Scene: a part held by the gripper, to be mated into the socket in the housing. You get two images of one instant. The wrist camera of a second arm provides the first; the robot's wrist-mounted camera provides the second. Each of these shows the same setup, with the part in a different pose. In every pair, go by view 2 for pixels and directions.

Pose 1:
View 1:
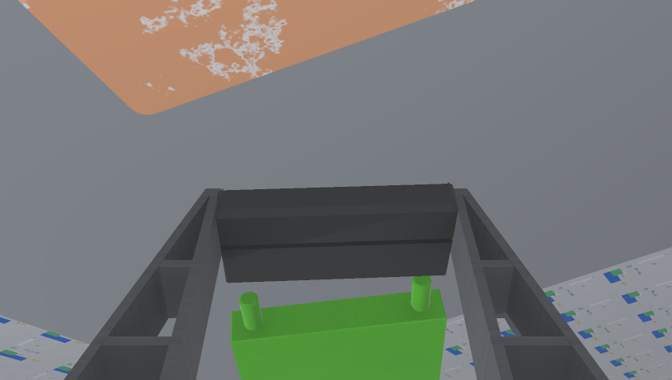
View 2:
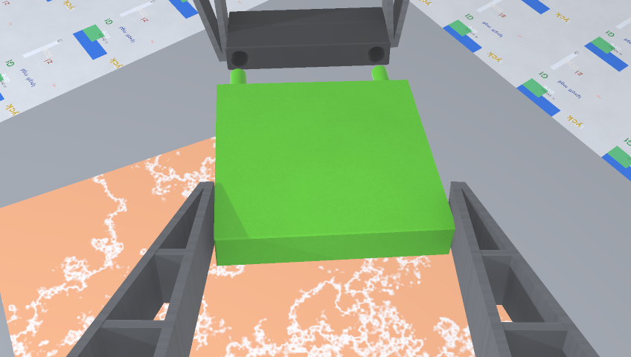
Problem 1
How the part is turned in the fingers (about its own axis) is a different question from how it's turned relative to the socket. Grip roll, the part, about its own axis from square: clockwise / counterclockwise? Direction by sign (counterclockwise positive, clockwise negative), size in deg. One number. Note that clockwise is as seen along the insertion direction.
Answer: -3.2
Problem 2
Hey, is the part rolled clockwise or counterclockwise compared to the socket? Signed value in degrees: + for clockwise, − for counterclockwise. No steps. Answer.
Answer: 2.8
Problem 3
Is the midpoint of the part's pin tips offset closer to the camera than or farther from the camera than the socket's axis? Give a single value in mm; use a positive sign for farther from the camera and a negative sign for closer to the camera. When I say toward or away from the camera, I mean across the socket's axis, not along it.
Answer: -0.1
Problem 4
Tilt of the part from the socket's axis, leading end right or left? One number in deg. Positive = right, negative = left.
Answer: -3.1
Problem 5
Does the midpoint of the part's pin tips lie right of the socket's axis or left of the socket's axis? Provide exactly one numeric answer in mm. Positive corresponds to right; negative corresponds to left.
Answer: 0.0

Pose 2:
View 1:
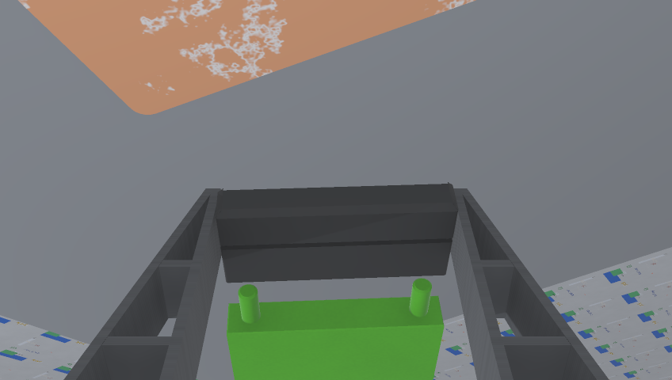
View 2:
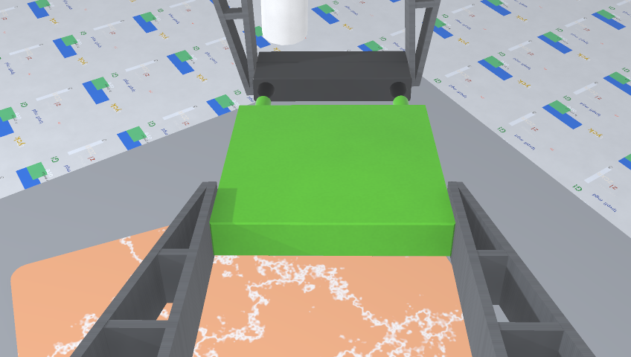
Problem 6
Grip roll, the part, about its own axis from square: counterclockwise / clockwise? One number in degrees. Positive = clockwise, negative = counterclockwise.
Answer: 0.0
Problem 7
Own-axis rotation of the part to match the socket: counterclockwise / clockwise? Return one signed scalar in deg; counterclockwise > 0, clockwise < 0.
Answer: 0.0
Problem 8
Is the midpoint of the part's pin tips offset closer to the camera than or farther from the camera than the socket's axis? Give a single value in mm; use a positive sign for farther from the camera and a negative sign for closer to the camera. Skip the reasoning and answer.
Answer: 0.0
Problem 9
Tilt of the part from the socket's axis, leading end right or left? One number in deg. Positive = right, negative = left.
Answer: 0.0
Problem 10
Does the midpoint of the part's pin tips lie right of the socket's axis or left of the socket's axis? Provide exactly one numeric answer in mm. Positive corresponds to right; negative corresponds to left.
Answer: 0.0

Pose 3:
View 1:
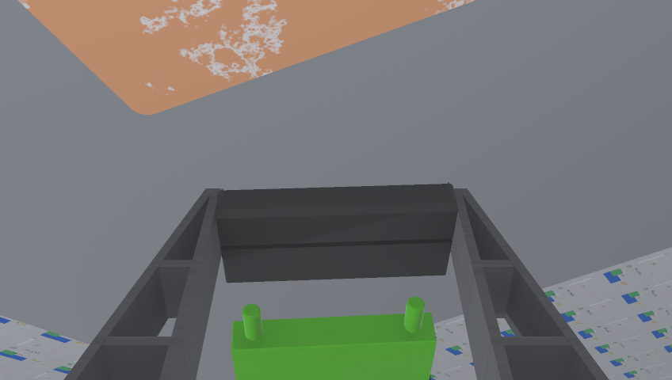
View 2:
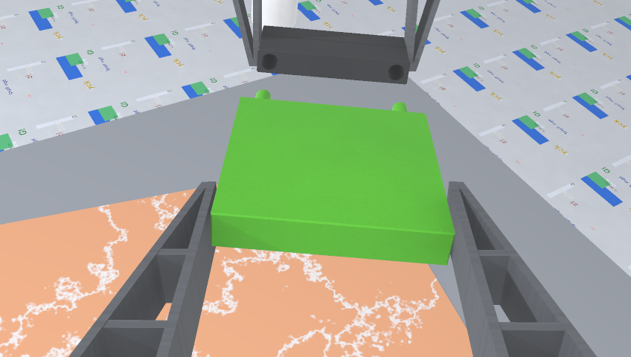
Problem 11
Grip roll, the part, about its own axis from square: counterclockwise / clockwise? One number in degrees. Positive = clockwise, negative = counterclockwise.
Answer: 5.9
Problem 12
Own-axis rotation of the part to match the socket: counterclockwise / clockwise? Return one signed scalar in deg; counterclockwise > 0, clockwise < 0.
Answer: 0.5
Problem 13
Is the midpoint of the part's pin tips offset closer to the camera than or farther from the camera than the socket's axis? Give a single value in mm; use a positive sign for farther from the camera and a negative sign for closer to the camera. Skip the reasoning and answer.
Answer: 3.1
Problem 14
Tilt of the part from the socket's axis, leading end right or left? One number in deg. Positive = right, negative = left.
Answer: 0.0
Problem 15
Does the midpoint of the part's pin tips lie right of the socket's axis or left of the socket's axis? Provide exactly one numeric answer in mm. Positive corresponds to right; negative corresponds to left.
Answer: -0.5

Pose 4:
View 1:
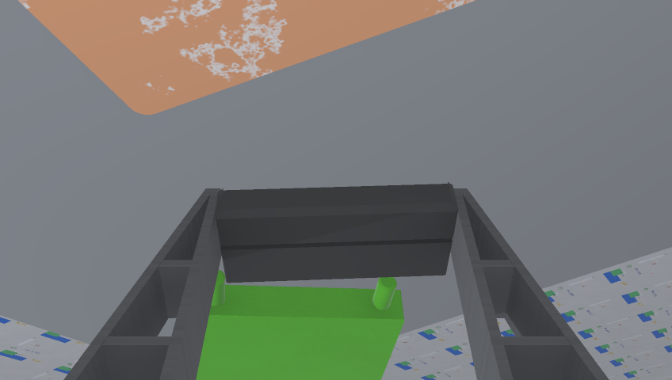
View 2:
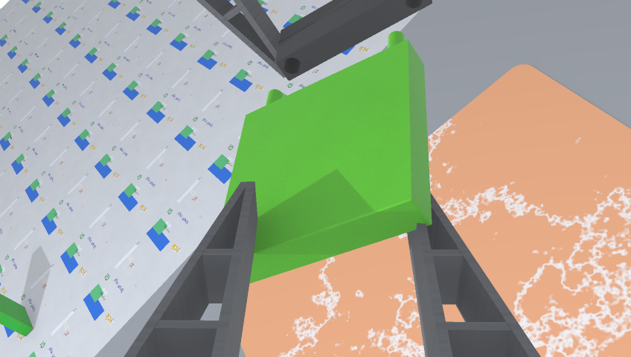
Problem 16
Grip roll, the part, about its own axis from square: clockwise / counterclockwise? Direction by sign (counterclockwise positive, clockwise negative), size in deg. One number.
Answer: 32.0
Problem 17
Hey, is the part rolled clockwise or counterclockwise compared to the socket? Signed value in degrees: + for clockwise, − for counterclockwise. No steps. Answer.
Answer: -0.2
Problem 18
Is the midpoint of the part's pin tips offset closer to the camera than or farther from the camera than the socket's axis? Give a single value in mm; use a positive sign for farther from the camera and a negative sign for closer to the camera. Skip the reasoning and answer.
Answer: 7.6
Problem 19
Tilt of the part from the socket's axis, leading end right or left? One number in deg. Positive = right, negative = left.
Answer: 2.2
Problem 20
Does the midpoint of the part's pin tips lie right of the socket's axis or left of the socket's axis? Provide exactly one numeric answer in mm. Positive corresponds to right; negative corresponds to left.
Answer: -5.6
